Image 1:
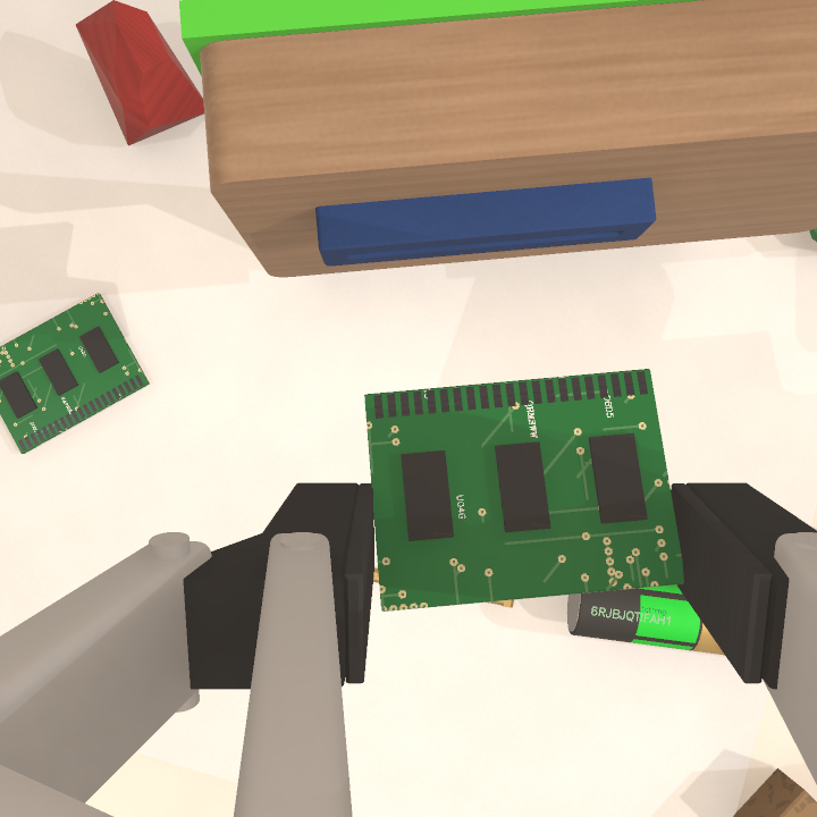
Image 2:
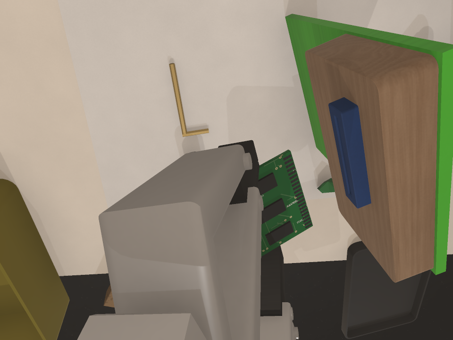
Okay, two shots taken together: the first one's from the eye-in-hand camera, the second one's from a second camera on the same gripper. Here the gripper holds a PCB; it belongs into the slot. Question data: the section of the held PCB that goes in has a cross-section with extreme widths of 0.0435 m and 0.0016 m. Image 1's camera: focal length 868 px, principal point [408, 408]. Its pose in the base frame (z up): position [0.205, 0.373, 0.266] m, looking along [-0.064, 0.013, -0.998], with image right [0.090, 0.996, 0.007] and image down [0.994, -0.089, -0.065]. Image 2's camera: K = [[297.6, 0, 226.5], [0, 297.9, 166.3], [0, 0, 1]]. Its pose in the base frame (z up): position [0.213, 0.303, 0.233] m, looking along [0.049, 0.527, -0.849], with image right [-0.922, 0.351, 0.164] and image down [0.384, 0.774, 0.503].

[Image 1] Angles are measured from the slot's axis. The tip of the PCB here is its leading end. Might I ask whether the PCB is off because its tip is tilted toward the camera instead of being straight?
No
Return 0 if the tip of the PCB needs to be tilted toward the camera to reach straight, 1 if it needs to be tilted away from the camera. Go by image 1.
0
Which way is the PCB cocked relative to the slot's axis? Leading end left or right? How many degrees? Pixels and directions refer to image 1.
left, 1 degree
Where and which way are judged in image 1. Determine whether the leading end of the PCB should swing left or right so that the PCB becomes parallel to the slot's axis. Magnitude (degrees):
right, 1 degree
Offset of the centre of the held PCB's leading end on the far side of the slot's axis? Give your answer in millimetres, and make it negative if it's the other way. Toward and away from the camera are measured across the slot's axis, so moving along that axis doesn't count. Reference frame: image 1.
-8.1
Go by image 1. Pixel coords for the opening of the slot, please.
[485, 244]
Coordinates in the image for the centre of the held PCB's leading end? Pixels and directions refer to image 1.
[506, 382]
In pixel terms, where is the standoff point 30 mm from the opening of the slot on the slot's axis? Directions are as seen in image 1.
[502, 427]
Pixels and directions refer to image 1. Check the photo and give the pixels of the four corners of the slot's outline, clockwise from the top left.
[349, 254], [621, 231], [617, 235], [350, 258]
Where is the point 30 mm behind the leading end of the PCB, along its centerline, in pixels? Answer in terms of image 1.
[531, 581]
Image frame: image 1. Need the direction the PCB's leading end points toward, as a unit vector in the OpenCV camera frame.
[-0.09, -0.96, 0.26]
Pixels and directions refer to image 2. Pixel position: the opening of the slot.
[343, 160]
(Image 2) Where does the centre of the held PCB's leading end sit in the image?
[301, 190]
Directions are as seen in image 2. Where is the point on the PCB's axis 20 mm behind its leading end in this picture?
[262, 213]
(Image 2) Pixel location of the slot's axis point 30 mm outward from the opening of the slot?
[281, 185]
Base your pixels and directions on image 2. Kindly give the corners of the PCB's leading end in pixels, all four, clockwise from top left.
[288, 149], [290, 151], [313, 225], [311, 223]
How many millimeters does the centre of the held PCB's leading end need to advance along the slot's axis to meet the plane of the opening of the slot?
23.5 mm
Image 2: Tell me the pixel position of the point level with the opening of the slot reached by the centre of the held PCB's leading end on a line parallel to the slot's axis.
[353, 169]
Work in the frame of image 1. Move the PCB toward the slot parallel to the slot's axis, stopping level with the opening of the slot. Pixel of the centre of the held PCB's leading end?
[491, 231]
